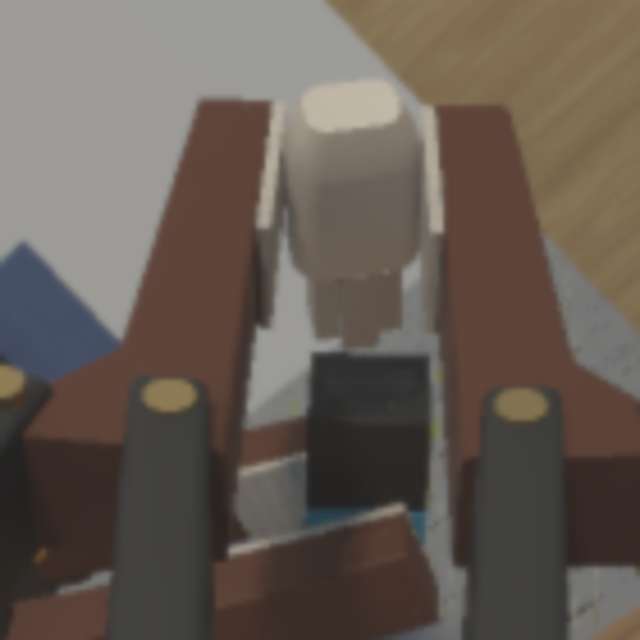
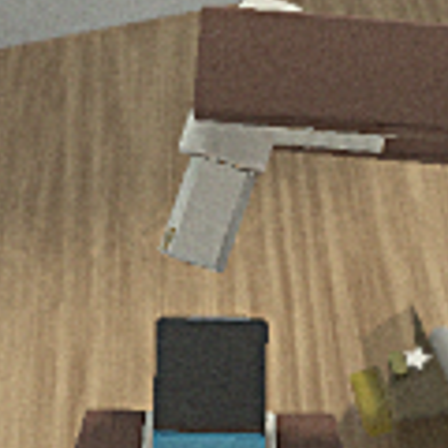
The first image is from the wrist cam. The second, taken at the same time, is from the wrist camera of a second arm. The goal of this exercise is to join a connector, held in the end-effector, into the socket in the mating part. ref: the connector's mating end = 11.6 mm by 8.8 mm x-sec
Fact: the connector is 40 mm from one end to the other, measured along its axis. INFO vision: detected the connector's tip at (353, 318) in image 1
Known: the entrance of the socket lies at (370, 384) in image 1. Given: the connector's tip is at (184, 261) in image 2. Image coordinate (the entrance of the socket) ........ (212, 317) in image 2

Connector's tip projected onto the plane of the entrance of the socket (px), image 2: (183, 317)
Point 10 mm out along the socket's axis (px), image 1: (372, 324)
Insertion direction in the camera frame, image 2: [-0.02, 1.00, -0.08]
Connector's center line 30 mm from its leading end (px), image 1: (351, 163)
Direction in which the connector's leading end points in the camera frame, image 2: [-0.33, 0.94, -0.04]
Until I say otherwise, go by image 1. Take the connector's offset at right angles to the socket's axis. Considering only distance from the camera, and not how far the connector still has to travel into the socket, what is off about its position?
It is too far from the camera
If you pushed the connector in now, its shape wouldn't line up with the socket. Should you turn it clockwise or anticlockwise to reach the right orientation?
Turn it clockwise.
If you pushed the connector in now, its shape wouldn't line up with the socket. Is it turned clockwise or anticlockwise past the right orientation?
It's turned anticlockwise past it.
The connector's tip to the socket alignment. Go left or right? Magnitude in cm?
Right, 0.25 cm
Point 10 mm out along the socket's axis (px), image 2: (214, 249)
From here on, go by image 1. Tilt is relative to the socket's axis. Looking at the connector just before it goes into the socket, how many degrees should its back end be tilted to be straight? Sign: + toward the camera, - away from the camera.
-18°
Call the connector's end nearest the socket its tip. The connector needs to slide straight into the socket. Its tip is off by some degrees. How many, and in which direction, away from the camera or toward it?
18 degrees, away from the camera.
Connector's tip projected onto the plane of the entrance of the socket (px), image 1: (352, 366)
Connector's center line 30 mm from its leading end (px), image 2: (252, 66)
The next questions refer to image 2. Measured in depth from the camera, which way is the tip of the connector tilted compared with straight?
Away from the camera
